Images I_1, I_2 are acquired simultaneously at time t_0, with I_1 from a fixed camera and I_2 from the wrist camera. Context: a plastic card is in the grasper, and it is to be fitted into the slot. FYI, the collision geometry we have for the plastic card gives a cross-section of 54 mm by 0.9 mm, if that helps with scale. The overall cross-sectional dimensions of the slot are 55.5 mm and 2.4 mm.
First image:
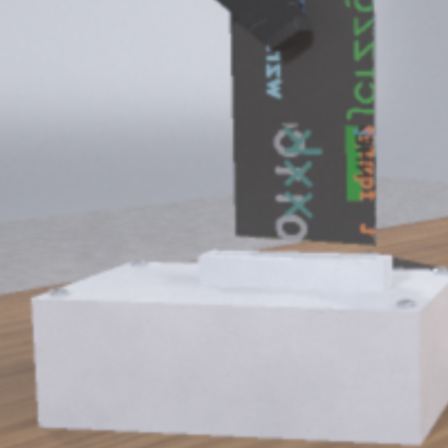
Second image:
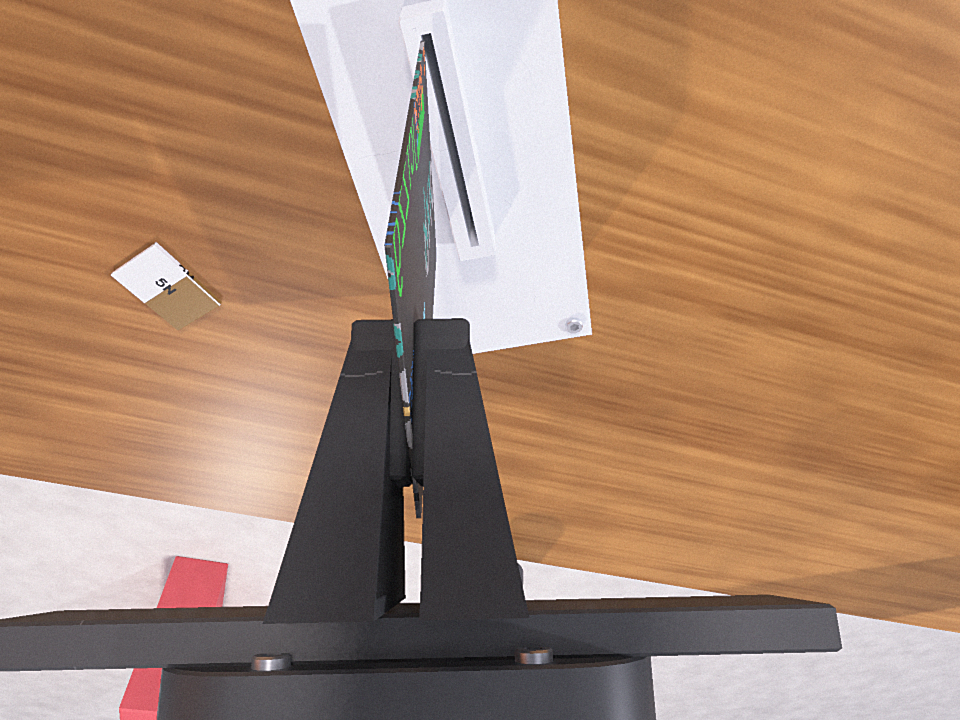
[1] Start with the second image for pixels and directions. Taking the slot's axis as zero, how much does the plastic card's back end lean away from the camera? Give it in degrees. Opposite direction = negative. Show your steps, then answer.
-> Leading end at [429, 159]
50 mm back along its center line: [419, 271]
If it were straight, that would be at [419, 272]
The difference has a component of 1.3 px towards the camera
At about 4.49 px/mm, that's 1.3 / 4.49 = 0.3 mm
Its back end leans asin(0.3 / 50) = 0° that way
Final answer: 0
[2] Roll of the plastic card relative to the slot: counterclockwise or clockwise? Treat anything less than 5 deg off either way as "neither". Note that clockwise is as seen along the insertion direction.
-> Clockwise
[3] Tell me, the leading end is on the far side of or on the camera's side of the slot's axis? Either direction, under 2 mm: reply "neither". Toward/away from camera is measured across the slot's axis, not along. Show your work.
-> The second image: leading end at [429, 159], slot at [453, 152]
The first image: leading end at [304, 241], slot at [295, 255]
Let g be the gap along the axis, d the offset away from the second image's camera, and s the offset to the right in the second image
s ≈ -5.7 mm
In the second image it looks 1.9 mm out along the axis: 0.4 g + 0.92 d + 0.04 s = 1.9
In the first image it looks 4.7 mm out along the axis: 0.98 g + 0.11 d - 0.15 s = 4.7
Solving: g = 3.9 mm, d = 0.6 mm
Final answer: neither
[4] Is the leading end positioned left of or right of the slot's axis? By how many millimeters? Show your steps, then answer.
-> Leading end at [429, 159], slot at [453, 152]
Gap along the axis ≈ 3.8 mm
Pushed straight in, it lands at [430, 152]
Its miss has a component of 23.1 px left
Scale that way ≈ 4.01 px/mm
Offset = 23.1 / 4.01 = 5.8 mm
Final answer: 5.8 mm left
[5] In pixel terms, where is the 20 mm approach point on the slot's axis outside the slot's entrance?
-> [452, 188]
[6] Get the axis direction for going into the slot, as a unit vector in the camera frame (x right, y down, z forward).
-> [-0.02, -0.66, 0.75]
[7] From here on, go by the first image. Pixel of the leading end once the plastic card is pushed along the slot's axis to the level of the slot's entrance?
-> [304, 252]
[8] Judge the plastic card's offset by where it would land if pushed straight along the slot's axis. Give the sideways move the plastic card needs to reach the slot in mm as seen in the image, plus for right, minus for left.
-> -3.0 mm
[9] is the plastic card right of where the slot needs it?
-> yes
